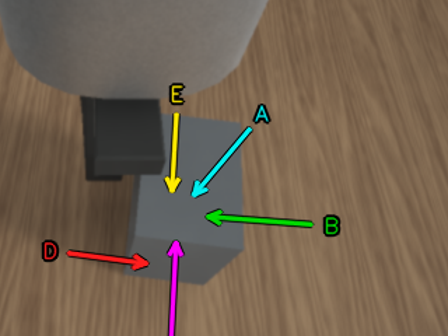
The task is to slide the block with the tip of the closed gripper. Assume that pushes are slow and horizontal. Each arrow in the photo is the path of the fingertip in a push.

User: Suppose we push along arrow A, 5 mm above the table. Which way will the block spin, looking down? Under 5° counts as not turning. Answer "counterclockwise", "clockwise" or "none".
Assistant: none
